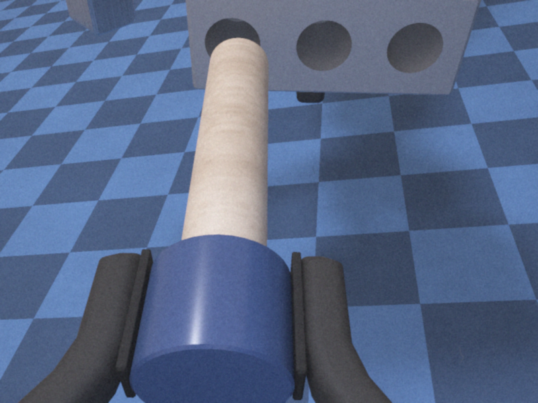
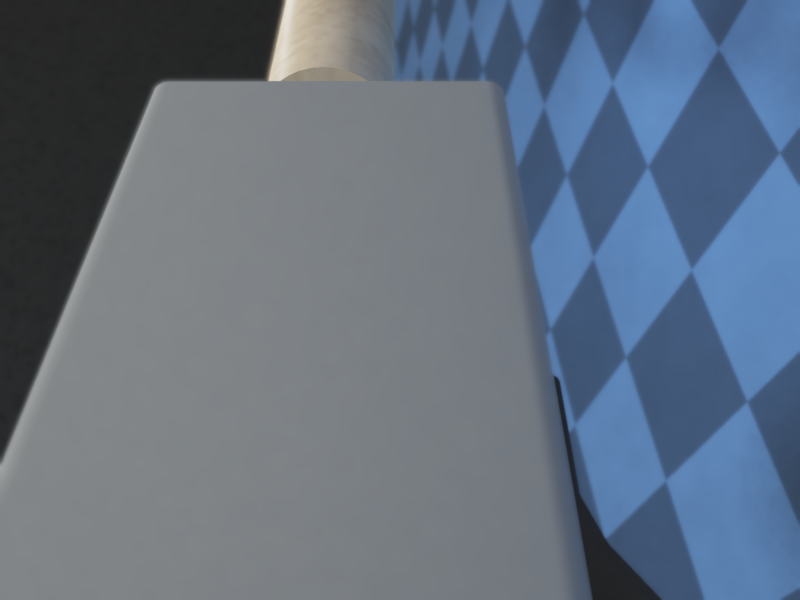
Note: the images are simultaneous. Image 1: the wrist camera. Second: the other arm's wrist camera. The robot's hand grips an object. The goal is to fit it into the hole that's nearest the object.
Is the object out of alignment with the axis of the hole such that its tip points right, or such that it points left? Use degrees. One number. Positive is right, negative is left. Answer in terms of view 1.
0
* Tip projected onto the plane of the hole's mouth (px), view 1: (241, 38)
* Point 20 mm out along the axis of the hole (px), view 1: (229, 78)
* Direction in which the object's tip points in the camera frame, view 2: [0.00, 0.72, -0.70]
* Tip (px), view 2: (327, 127)
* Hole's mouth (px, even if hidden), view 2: (335, 185)
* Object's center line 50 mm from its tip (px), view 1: (229, 181)
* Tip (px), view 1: (239, 65)
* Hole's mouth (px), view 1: (232, 44)
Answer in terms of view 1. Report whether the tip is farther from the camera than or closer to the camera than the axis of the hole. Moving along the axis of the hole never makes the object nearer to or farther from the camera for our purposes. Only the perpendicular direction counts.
Closer
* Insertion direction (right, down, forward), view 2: [0.00, 0.72, -0.70]
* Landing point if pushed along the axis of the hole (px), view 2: (318, 205)
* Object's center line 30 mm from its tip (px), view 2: (340, 17)
